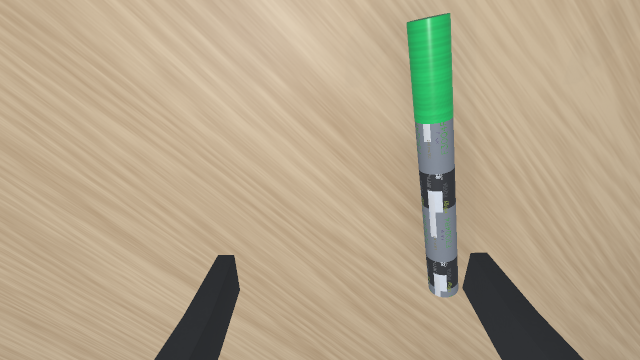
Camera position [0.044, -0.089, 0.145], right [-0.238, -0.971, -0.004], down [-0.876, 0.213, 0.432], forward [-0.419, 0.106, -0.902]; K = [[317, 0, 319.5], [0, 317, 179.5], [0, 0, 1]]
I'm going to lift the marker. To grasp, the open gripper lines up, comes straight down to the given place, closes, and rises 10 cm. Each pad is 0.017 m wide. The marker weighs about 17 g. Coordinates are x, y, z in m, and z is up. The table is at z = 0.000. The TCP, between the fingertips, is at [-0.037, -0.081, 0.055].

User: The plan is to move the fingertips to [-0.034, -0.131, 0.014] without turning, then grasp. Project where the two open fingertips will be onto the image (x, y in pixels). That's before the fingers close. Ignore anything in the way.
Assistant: [358, 188] and [540, 186]

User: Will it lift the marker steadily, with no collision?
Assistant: No.

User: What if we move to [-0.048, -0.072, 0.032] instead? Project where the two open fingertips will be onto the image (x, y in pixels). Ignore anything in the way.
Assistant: [238, 258] and [425, 256]

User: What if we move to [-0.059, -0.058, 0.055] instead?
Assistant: [201, 324] and [409, 322]

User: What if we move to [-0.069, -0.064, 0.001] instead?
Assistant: [250, 254] and [398, 253]

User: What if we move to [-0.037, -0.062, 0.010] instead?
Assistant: [222, 217] and [389, 216]

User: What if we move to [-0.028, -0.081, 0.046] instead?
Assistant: [234, 238] and [455, 236]

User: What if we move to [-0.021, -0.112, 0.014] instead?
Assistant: [311, 171] and [498, 168]
